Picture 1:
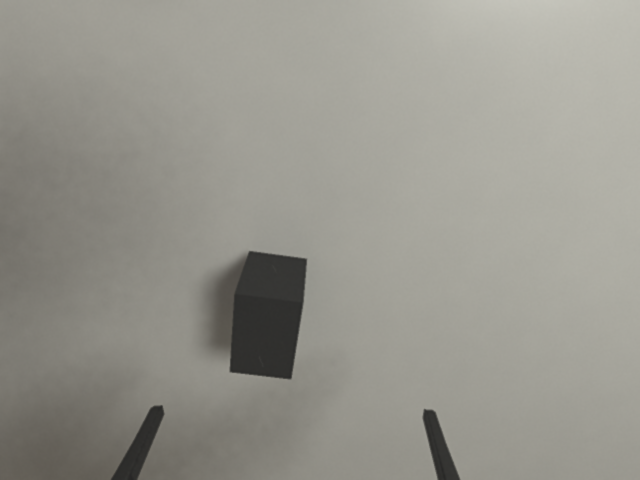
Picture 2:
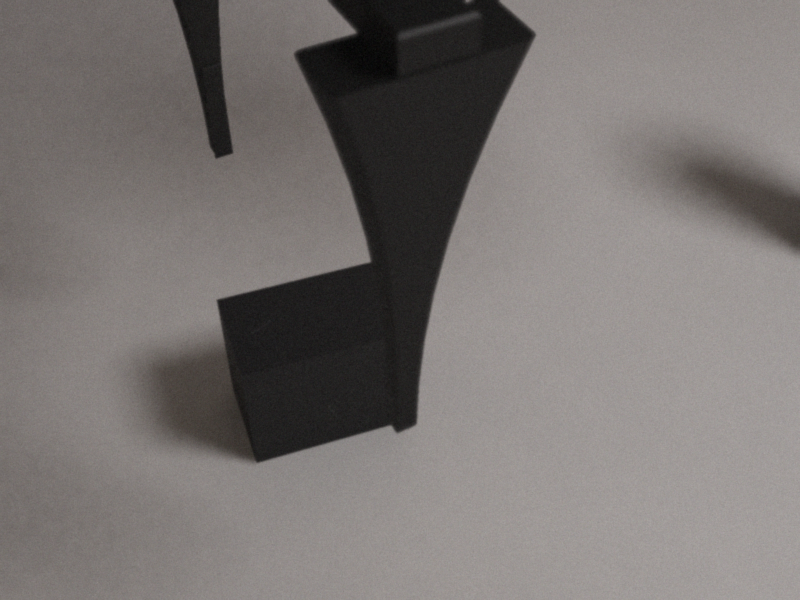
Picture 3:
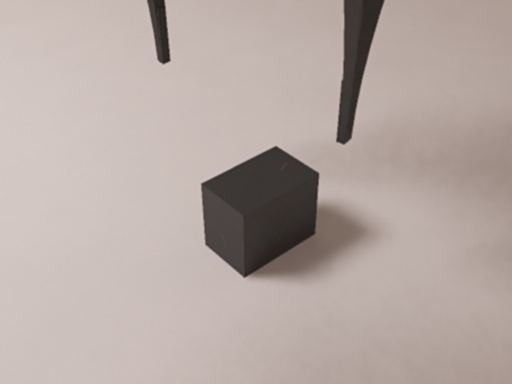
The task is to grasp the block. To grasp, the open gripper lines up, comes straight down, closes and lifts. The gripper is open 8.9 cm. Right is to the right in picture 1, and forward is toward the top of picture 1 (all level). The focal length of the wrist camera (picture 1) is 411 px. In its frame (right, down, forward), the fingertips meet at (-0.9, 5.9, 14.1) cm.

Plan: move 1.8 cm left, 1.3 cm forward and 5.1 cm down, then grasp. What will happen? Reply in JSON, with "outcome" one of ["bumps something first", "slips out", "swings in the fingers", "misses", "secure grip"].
{"outcome": "secure grip"}

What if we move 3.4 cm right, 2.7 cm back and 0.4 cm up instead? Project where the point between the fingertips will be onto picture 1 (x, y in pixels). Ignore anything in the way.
(388, 474)

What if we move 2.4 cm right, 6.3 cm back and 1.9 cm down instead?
(353, 473)

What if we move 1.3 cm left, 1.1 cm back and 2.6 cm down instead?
(266, 377)

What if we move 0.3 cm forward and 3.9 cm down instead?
(299, 329)
